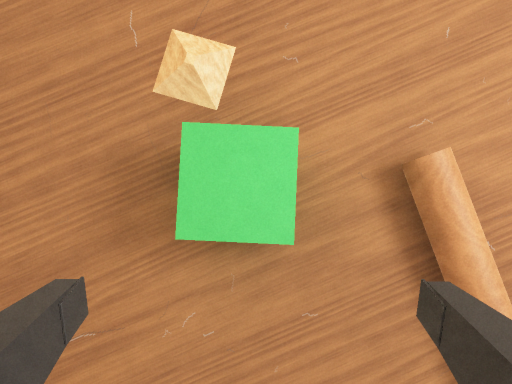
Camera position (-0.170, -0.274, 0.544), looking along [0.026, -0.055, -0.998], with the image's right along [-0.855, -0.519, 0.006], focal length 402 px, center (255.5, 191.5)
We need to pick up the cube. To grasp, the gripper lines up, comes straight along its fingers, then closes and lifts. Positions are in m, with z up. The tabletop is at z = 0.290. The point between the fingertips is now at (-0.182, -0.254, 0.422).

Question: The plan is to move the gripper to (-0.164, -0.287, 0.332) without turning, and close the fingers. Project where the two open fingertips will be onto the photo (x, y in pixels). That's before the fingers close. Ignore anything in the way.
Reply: (162, 188) and (350, 190)

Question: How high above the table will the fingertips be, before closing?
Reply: 0.042 m

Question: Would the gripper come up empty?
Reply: No.

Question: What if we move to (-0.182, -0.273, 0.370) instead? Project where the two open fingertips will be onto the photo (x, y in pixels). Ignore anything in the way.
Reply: (160, 232) and (391, 234)

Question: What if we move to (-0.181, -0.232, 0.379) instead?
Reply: (99, 317) and (345, 319)

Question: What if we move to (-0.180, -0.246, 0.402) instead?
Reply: (95, 299) and (380, 301)

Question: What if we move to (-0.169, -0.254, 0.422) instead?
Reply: (50, 272) and (381, 274)

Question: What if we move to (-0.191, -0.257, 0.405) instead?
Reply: (135, 290) and (426, 291)

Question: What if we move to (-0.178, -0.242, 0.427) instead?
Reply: (45, 325) and (392, 327)

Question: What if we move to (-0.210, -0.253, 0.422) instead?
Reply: (163, 346) and (497, 348)
